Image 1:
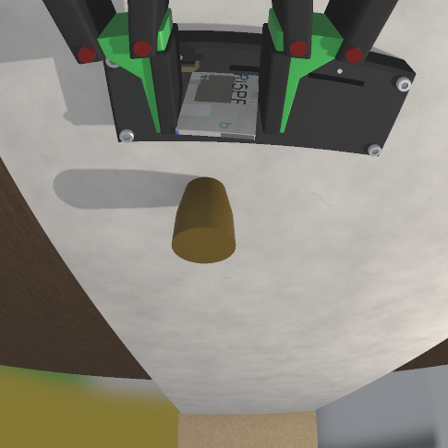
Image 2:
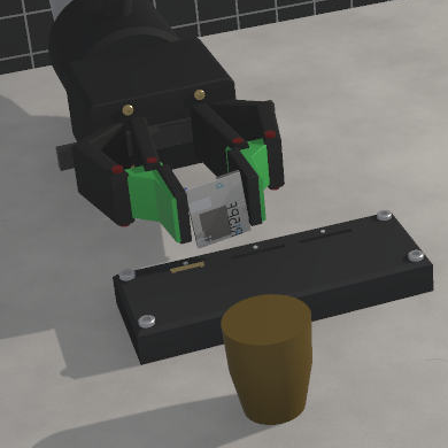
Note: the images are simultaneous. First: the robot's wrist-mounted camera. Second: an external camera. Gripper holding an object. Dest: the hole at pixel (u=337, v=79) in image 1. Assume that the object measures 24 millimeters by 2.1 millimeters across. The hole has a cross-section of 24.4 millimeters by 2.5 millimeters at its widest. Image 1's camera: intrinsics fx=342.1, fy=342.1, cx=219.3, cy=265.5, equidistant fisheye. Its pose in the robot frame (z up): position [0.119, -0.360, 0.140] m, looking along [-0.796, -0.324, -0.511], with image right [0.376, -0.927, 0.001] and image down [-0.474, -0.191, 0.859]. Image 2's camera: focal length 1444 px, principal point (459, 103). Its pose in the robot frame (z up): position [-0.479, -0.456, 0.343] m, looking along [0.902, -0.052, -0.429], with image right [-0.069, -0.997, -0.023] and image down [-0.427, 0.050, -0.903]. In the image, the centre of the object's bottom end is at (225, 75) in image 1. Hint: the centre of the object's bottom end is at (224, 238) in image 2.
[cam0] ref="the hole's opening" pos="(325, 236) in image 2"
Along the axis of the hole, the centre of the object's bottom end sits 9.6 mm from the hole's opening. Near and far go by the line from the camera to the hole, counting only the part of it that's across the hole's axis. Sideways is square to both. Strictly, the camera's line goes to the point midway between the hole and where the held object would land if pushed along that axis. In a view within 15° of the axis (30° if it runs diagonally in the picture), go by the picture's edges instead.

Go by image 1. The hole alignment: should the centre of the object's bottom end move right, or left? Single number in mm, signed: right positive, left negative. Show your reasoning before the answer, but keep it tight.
Leading end at (225, 75), hole at (337, 79)
Gap along the axis ≈ 9.6 mm
Pushed straight in, it lands at (225, 64)
Its miss has a component of 102.2 px left
Scale that way ≈ 2.54 px/mm
Offset = 102.2 / 2.54 = 40.2 mm
=> 40.2
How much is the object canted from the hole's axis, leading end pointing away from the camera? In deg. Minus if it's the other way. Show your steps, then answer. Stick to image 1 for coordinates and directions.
Leading end at (225, 75)
30 mm back along its center line: (215, 130)
If it were straight, that would be at (227, 120)
The difference has a component of 6.1 px away from the camera
At about 2.76 px/mm, that's 6.1 / 2.76 = 2.2 mm
Its back end leans asin(2.2 / 30) = 4° that way, so its leading end points toward the camera
=> -4
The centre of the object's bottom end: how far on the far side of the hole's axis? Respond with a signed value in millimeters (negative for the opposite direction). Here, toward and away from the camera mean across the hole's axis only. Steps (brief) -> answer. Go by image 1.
Image 1: leading end at (225, 75), hole at (337, 79)
Image 2: leading end at (224, 238), hole at (325, 236)
Let g be the gap along the axis, d the offset away from image 1's camera, and s the offset to the right in image 1
s ≈ -40.3 mm
In image 1 it looks -20.0 mm out along the axis: 0.53 g + 0.82 d + 0.22 s = -20.0
In image 2 it looks 2.5 mm out along the axis: 0.86 g - 0.38 d + 0.33 s = 2.5
Solving: g = 9.6 mm, d = -19.8 mm
=> -19.8
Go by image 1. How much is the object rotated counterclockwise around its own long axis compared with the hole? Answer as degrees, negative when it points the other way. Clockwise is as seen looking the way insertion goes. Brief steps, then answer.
Across its leading end, its midline runs from (192, 73) to (259, 77)
Matched to the hole, that would run from (192, 72) to (259, 79)
So it's rolled about 3° counterclockwise
=> 3
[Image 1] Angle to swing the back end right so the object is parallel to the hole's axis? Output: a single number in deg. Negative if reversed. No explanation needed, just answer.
9
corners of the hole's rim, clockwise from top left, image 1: (308, 72), (365, 81), (363, 86), (307, 77)
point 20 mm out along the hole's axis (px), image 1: (350, 105)
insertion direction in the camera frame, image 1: [0.00, -0.86, 0.51]
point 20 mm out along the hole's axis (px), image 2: (322, 196)
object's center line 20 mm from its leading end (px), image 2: (216, 202)
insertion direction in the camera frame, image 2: [0.02, 0.90, 0.43]
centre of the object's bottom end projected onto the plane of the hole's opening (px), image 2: (226, 257)
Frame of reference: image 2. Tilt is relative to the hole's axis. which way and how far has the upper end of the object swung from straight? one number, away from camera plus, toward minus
-9°
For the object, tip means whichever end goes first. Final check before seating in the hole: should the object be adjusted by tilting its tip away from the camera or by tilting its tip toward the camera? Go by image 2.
It should be adjusted by tilting its tip 9° toward the camera.
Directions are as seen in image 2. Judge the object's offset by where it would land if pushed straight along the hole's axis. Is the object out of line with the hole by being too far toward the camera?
Yes
